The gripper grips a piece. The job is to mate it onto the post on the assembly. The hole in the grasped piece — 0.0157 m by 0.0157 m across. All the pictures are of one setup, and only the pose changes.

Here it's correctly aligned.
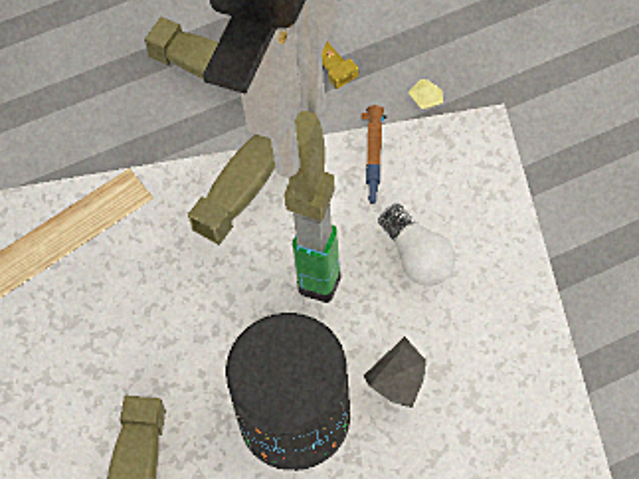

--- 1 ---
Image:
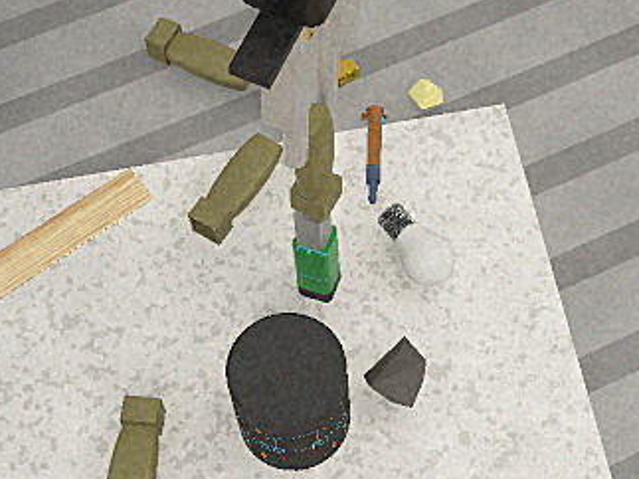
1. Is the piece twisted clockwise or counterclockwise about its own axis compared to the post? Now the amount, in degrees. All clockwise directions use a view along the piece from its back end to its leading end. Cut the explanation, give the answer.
Clockwise, 6°

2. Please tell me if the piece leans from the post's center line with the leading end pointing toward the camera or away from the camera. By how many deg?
Toward, 4°

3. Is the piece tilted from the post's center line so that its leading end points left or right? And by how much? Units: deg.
Left, 2°

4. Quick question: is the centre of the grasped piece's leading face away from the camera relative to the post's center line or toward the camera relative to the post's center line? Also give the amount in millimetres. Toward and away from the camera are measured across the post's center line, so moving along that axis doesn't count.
Toward, 1 mm
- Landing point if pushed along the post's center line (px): x=317, y=209
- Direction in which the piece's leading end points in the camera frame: [0.00, 0.57, 0.82]

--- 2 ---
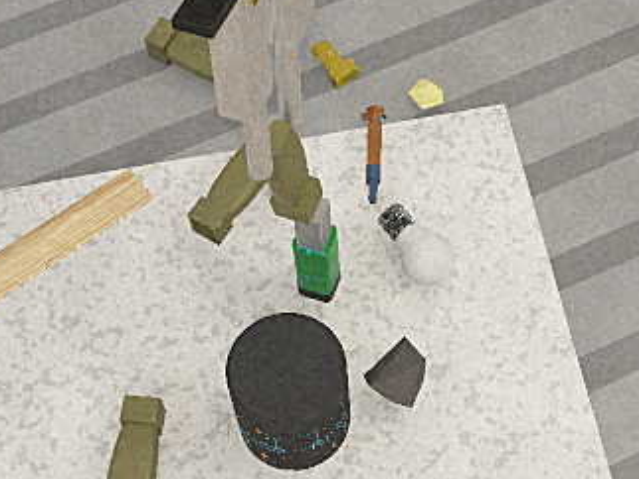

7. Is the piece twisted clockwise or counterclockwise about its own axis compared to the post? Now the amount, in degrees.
Clockwise, 2°

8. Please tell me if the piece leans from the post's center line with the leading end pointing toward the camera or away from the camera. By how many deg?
Away, 2°

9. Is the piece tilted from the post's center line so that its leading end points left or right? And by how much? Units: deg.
Right, 6°

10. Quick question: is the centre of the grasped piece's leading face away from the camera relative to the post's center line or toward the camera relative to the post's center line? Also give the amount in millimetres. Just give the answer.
0 mm
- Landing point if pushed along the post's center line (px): x=299, y=209
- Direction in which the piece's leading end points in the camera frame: [0.12, 0.47, 0.87]

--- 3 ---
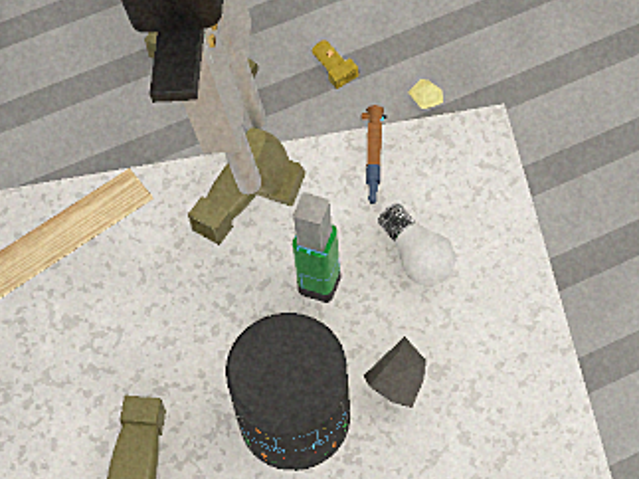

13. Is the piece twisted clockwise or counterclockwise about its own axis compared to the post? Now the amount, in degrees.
Clockwise, 3°

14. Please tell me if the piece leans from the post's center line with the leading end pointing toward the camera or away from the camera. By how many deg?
Away, 15°

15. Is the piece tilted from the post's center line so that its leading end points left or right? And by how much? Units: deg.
Right, 9°

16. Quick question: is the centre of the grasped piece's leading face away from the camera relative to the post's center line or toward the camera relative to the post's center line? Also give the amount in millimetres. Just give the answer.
Away, 9 mm
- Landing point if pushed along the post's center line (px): x=283, y=195
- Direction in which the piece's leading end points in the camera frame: [0.15, 0.25, 0.96]

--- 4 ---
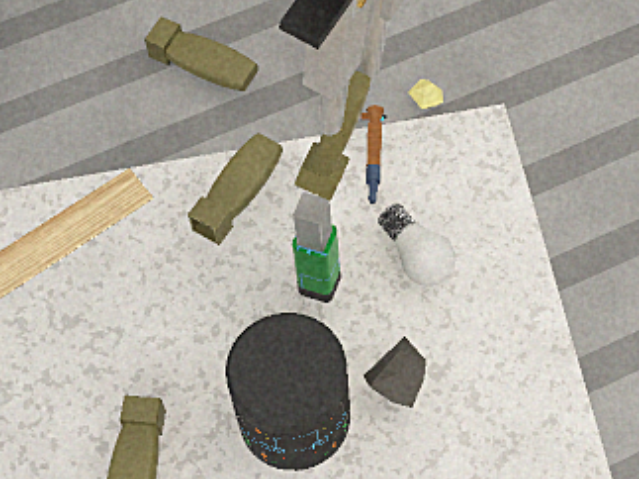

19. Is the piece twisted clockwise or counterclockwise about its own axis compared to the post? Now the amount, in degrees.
0°

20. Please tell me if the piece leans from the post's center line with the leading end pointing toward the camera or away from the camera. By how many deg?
Toward, 11°

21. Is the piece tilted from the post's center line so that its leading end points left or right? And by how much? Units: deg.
Left, 19°

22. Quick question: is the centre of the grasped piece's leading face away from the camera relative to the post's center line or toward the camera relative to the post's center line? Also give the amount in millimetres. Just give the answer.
Away, 3 mm
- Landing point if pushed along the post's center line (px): x=320, y=201
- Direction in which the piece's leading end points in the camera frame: [-0.28, 0.66, 0.70]

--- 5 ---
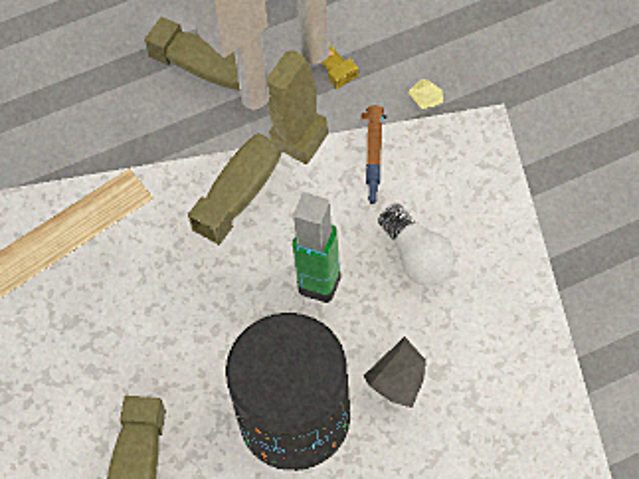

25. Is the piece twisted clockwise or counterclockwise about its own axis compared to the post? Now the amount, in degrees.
Clockwise, 12°

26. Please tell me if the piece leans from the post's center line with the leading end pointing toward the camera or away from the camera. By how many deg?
Away, 6°

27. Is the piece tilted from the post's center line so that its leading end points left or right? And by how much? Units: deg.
Right, 2°

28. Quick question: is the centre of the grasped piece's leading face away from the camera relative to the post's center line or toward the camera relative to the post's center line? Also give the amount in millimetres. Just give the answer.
0 mm
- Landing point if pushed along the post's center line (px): x=308, y=208
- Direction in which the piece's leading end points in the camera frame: [0.05, 0.42, 0.91]

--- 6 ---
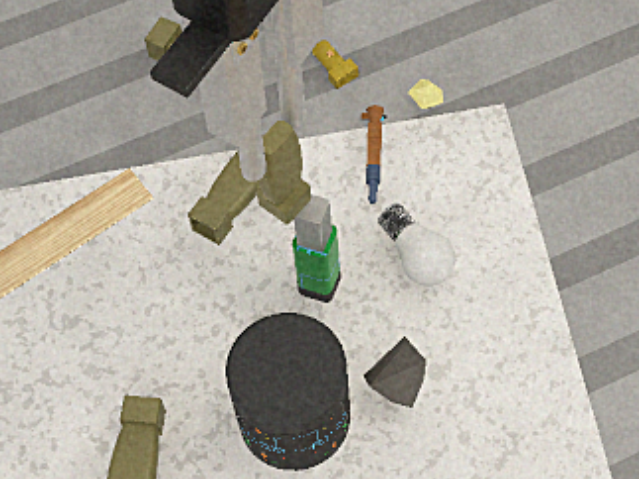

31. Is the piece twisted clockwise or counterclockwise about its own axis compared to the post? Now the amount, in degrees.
Clockwise, 19°

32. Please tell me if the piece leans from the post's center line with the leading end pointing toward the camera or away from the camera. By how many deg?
Away, 3°

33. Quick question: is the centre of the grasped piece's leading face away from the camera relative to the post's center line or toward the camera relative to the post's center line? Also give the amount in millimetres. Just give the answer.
Away, 5 mm
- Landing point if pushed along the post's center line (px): x=285, y=201
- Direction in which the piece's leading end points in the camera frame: [0.02, 0.46, 0.89]

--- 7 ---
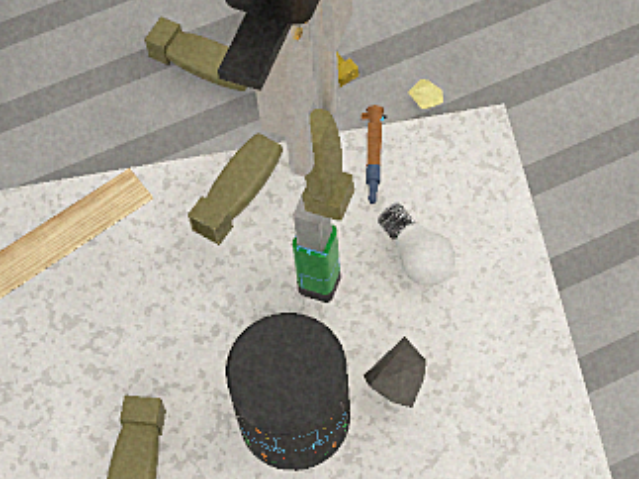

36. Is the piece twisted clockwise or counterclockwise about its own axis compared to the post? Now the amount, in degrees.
Clockwise, 1°

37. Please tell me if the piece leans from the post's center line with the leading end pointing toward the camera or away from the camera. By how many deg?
Toward, 1°

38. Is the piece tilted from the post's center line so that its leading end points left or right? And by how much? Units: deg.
Right, 3°

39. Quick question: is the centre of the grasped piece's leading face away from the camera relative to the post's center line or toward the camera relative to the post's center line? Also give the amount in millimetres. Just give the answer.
Toward, 4 mm
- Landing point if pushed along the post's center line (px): x=331, y=213
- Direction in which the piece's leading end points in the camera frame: [0.08, 0.52, 0.85]
